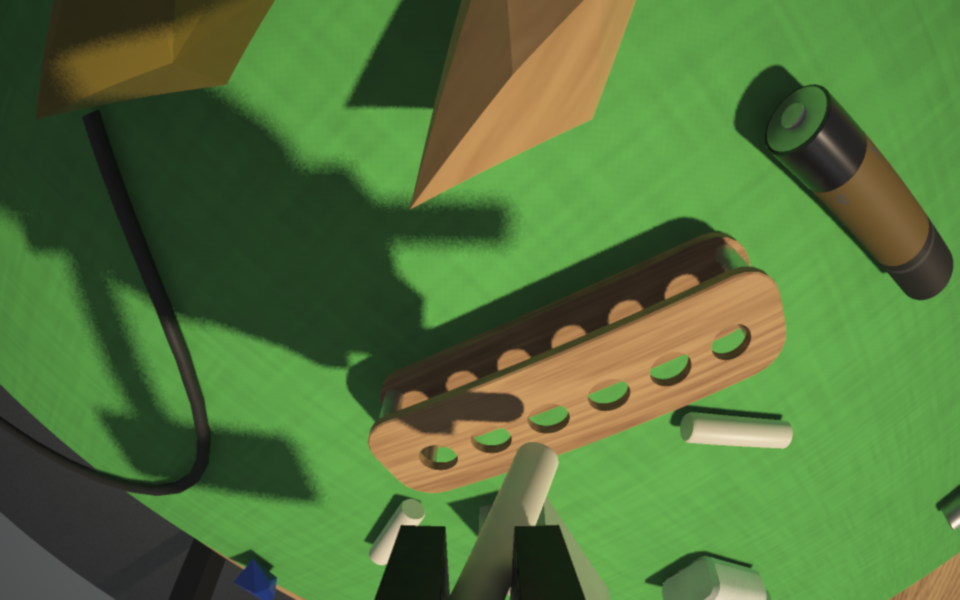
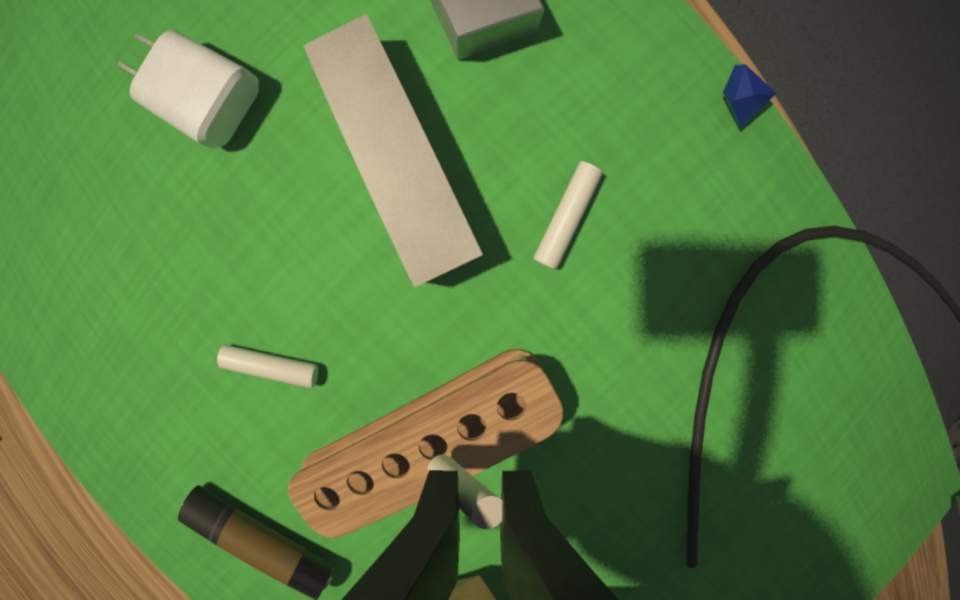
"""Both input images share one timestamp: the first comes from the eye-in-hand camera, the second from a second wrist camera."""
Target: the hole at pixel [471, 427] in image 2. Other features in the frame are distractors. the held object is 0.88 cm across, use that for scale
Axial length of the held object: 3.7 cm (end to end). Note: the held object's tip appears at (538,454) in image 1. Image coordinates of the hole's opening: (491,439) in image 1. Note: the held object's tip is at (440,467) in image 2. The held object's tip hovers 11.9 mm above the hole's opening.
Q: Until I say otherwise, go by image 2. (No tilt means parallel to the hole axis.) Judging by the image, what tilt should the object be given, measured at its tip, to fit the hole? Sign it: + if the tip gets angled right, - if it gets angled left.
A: 20°
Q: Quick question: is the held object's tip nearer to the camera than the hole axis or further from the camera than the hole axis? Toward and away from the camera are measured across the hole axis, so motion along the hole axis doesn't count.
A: Further
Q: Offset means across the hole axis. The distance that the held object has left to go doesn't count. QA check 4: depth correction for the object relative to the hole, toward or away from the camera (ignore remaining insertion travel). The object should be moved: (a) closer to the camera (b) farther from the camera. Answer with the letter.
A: a
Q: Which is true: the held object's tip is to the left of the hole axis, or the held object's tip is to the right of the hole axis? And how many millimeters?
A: 9.2 mm left
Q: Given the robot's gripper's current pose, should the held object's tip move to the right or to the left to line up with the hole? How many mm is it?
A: 9.2 mm right
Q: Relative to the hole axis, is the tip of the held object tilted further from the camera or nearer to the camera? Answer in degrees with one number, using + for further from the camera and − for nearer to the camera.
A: 8
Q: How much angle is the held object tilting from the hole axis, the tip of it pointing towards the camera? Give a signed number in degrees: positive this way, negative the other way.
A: -8
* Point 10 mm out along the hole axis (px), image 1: (490,473)
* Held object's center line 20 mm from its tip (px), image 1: (504,537)
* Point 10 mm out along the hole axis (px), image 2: (472,439)
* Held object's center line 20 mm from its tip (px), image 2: (463,489)
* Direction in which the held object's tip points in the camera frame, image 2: [-0.38, 0.01, 0.93]
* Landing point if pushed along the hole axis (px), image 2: (442,452)
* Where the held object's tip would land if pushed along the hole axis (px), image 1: (535,414)
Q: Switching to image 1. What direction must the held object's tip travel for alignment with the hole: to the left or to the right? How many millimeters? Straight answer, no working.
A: 10.2 mm left
